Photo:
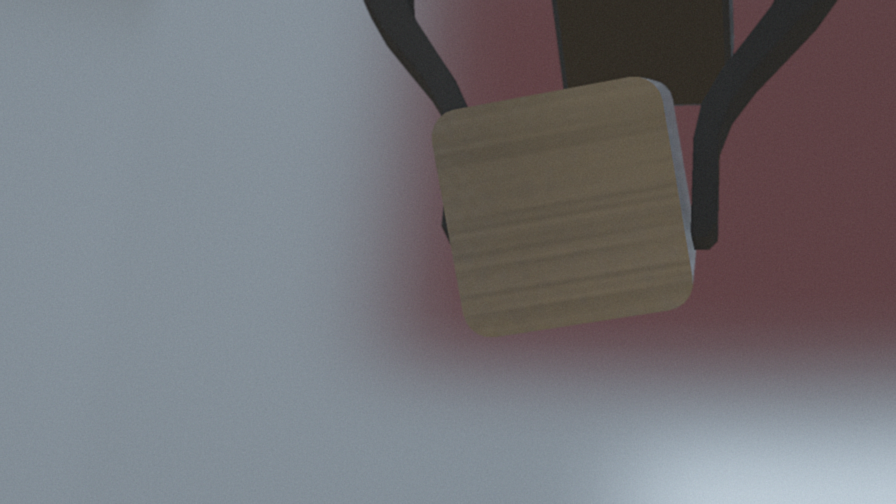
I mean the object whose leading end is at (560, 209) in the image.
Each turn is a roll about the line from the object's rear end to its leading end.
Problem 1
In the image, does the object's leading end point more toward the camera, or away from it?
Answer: toward
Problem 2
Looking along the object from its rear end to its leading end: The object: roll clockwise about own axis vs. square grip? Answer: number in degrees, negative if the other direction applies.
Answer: 9
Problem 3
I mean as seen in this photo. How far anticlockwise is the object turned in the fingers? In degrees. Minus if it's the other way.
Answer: 9
